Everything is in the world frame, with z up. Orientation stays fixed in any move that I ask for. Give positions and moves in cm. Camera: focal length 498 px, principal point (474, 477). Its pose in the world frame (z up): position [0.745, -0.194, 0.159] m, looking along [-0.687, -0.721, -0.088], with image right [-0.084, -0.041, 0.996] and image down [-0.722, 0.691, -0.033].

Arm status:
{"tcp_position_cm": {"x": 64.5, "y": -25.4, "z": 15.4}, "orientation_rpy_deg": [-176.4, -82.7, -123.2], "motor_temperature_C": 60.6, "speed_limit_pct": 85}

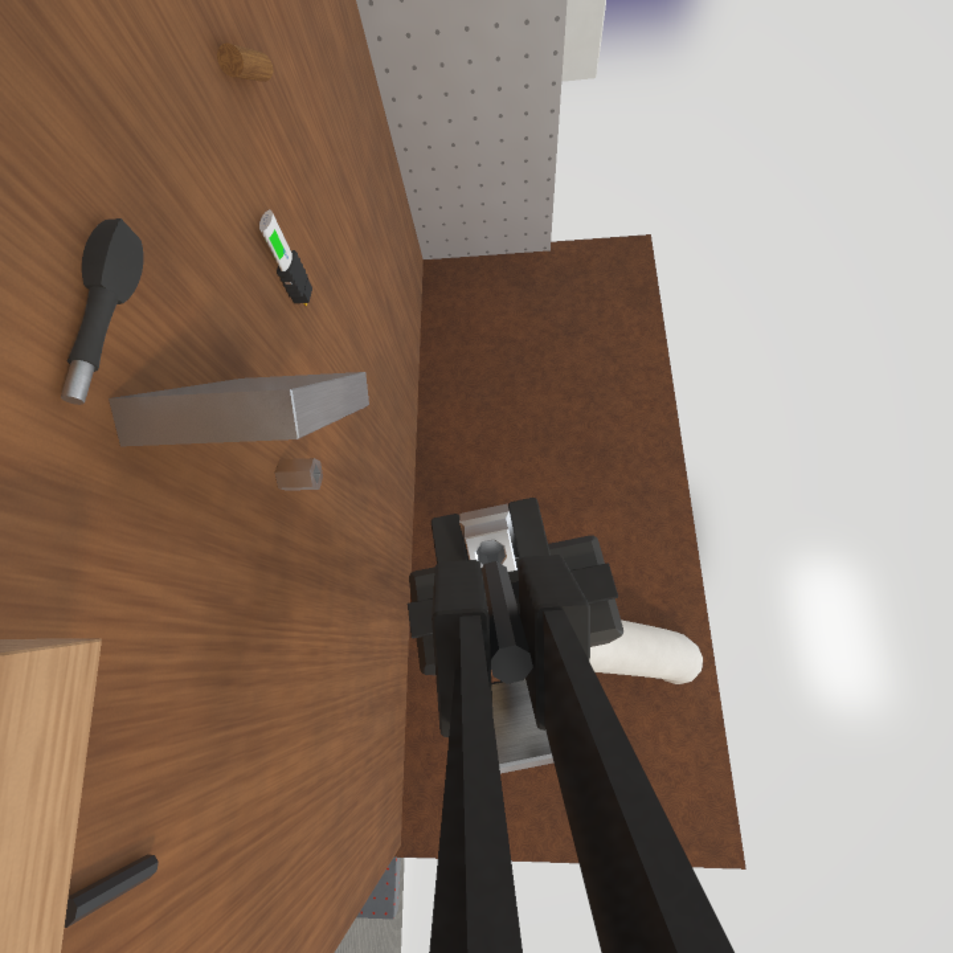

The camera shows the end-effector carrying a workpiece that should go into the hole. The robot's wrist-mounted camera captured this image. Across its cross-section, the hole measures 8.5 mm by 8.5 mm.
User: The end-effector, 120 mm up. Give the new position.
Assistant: {"x": 64.5, "y": -25.4, "z": 27.4}
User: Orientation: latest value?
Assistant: [-176.4, -82.7, -123.2]
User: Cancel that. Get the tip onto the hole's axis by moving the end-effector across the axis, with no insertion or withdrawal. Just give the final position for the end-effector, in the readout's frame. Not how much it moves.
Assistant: {"x": 64.3, "y": -25.3, "z": 15.4}
